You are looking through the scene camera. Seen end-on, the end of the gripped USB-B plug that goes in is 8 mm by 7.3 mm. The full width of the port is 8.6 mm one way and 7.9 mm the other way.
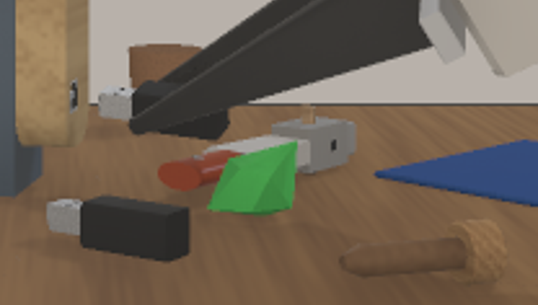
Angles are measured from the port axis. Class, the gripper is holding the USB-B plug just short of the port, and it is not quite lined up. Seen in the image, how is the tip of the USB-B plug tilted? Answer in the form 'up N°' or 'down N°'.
up 5°
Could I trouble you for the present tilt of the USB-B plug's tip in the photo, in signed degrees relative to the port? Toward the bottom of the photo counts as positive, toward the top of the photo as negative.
-5°
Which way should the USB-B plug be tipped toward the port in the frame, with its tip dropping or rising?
dropping
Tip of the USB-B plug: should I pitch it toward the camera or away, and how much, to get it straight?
Toward, 13°
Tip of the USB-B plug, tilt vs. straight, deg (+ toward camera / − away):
-13°
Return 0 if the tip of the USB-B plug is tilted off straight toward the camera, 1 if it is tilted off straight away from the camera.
1
